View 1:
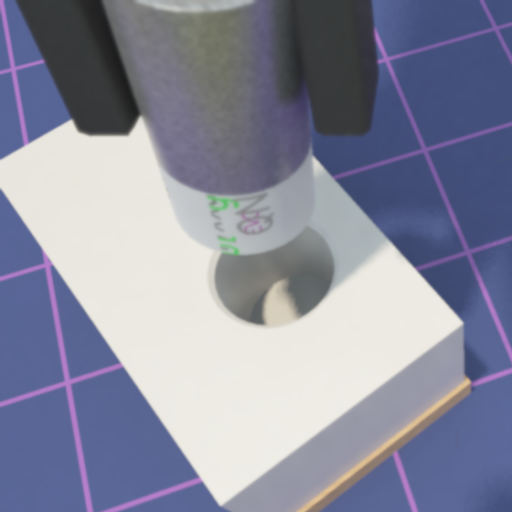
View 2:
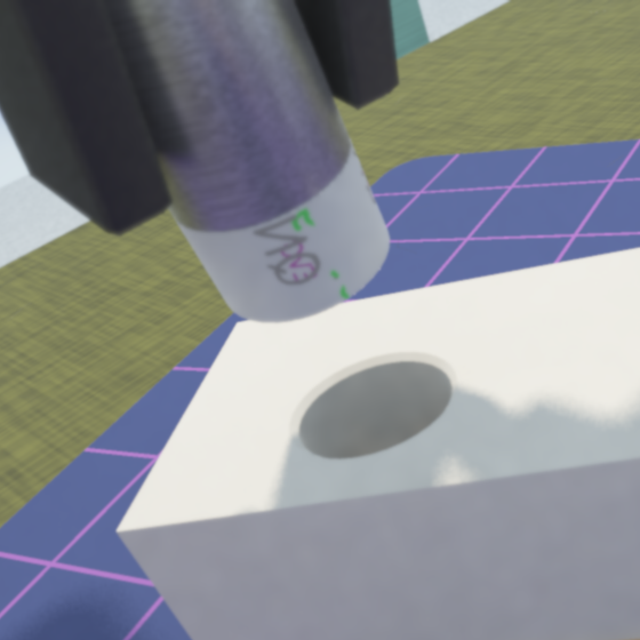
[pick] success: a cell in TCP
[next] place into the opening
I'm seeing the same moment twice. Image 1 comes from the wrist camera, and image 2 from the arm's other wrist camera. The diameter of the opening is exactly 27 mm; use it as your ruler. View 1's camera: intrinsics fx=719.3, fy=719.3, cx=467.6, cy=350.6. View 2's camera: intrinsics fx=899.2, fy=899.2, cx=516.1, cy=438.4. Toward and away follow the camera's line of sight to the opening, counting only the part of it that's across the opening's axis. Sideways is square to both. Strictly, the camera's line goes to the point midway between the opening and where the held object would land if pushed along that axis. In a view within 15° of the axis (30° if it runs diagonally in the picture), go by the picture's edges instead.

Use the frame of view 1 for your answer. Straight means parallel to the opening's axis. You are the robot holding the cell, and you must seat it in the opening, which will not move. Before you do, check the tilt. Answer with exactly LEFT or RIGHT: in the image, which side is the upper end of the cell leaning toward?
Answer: RIGHT

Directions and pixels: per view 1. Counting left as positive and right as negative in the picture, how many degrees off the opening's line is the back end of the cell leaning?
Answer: -10°

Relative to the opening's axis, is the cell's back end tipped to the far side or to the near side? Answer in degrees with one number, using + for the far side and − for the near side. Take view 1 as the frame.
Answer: 3

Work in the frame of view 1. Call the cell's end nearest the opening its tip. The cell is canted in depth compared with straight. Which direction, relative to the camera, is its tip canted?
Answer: Toward the camera
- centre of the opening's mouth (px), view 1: (273, 268)
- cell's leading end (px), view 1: (245, 200)
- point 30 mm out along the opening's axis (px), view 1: (232, 191)
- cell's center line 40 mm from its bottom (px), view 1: (208, 12)
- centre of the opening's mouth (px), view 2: (372, 401)
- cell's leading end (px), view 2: (307, 265)
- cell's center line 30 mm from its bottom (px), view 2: (211, 76)
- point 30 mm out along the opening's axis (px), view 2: (306, 240)
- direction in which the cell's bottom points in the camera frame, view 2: [0.23, 0.64, 0.73]
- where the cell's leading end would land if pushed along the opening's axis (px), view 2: (366, 406)
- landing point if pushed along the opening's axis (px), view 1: (279, 267)

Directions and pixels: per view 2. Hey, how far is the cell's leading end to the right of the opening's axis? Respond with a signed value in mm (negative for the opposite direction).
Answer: -1.2

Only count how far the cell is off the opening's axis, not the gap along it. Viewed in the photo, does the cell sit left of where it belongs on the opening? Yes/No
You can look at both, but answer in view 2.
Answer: Yes
